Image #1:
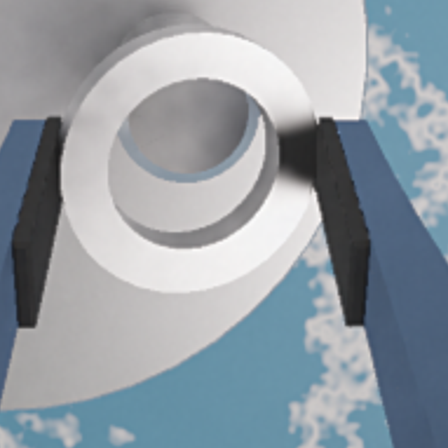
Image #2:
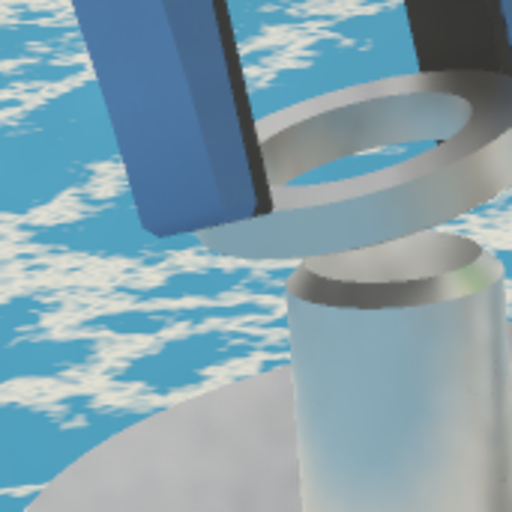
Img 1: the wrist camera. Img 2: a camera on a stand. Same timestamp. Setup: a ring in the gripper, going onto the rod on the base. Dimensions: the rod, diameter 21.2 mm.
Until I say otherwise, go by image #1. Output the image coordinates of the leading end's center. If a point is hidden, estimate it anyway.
(184, 150)
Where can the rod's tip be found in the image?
(188, 113)
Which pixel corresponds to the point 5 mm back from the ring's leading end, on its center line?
(194, 163)
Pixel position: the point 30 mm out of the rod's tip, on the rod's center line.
(212, 178)
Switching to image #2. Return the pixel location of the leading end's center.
(370, 186)
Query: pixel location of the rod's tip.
(393, 256)
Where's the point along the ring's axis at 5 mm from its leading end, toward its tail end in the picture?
(357, 140)
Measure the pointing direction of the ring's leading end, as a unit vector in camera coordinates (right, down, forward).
[0.22, 0.92, 0.32]
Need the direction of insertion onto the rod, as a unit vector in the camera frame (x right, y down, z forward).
[0.04, 0.97, 0.24]
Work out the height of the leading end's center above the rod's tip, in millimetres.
6.3 mm
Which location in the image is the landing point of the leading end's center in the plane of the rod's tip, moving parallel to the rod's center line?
(375, 248)
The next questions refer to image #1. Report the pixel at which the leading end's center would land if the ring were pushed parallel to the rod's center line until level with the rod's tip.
(181, 137)
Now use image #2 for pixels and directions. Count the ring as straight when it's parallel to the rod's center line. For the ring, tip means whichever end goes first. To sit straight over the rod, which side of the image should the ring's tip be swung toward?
Left
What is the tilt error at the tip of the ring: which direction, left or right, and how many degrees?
Right, 11°
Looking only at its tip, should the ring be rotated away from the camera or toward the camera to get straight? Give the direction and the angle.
Toward the camera, 4°
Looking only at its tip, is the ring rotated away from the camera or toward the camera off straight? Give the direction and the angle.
Away from the camera, 4°
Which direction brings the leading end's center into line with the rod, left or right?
Right
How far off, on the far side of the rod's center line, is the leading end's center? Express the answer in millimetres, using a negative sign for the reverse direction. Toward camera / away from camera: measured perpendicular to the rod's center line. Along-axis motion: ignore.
3.2
